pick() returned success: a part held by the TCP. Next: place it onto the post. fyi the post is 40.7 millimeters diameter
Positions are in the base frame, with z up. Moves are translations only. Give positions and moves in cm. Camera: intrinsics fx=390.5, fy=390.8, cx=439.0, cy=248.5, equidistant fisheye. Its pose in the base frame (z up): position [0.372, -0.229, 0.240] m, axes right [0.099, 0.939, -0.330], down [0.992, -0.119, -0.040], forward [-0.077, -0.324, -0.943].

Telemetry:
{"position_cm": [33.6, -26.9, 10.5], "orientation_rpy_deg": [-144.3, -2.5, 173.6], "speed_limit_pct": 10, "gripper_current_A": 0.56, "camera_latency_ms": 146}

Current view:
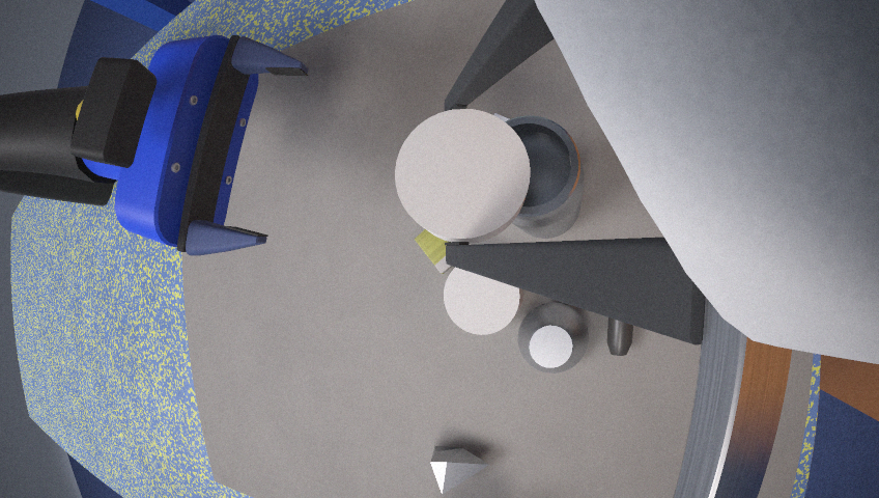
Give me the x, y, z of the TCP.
[33.6, -26.9, 10.5]

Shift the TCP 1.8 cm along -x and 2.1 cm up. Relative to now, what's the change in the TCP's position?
[-1.8, 0.0, 2.1]

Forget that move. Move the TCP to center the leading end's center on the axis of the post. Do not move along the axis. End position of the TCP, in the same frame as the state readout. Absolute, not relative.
[33.1, -24.5, 10.5]
